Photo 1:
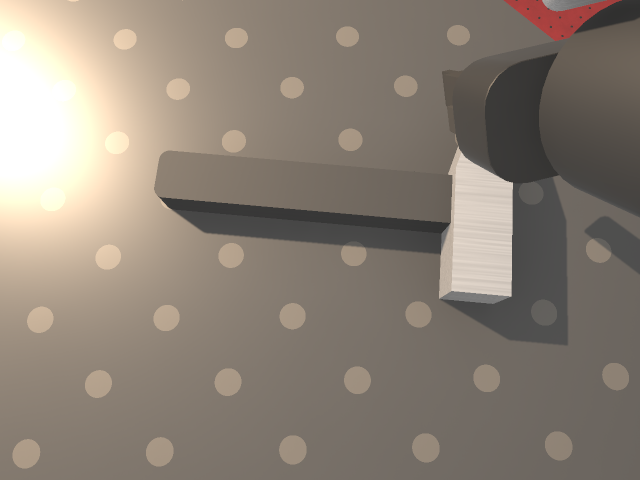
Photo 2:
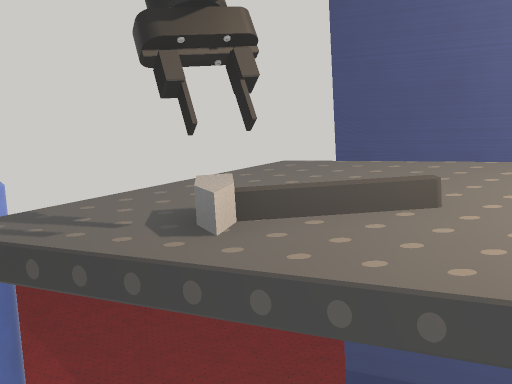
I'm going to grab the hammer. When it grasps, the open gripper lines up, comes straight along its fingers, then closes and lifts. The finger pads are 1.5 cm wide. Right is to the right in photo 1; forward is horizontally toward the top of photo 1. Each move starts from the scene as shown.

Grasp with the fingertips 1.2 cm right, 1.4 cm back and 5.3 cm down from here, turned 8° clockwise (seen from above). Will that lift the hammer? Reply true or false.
false

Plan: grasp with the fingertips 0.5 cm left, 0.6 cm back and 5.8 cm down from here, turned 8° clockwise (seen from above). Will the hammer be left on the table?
Yes

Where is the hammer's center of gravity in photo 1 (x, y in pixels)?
[461, 210]
